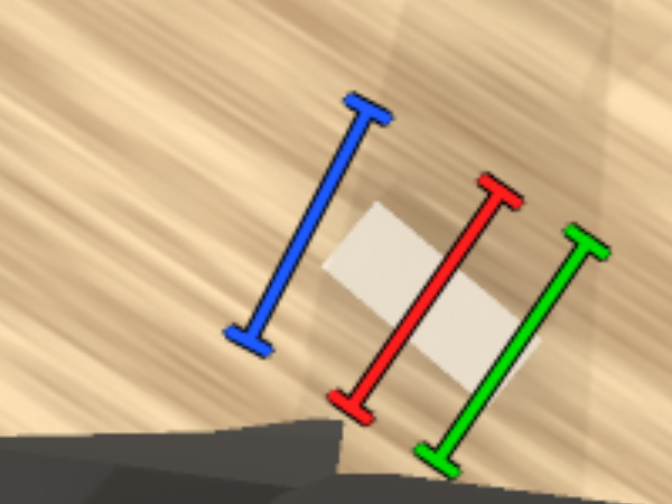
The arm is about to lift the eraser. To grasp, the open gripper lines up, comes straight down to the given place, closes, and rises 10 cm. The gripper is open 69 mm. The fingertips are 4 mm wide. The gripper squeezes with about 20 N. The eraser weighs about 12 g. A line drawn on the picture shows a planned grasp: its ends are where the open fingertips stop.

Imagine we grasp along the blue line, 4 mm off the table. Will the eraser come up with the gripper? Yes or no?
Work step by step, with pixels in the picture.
Open fingertips: (248, 341) and (368, 109)
Way in: clear.
Between the pads: nothing. They close 6 mm to the side of it.
Answer: No
